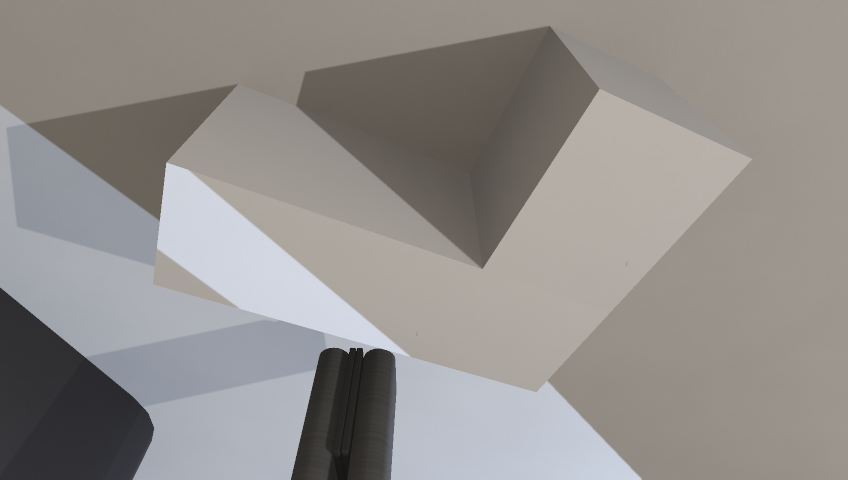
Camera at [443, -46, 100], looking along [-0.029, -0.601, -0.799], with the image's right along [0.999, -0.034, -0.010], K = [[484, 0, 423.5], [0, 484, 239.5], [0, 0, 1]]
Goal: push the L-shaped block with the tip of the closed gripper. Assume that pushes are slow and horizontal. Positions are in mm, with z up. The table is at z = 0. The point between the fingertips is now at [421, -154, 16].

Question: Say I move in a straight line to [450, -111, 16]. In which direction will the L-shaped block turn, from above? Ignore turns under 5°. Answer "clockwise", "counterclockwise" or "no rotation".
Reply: counterclockwise

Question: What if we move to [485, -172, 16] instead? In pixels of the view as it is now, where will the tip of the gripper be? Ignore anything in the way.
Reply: [584, 407]

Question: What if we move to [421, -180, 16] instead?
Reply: [368, 426]
